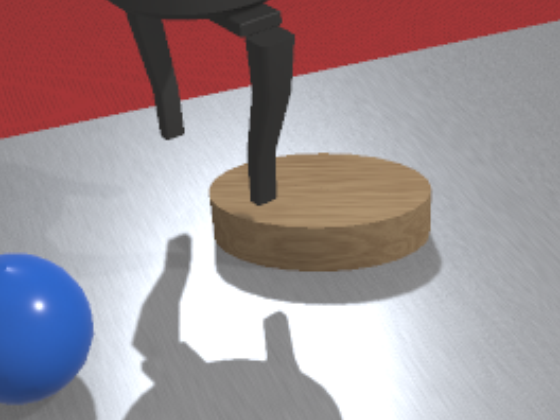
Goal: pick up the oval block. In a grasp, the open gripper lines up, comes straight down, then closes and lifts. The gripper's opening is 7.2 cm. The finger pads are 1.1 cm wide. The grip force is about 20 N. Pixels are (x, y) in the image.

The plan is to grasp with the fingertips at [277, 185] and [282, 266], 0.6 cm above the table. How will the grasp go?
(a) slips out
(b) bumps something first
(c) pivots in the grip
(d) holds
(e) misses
d
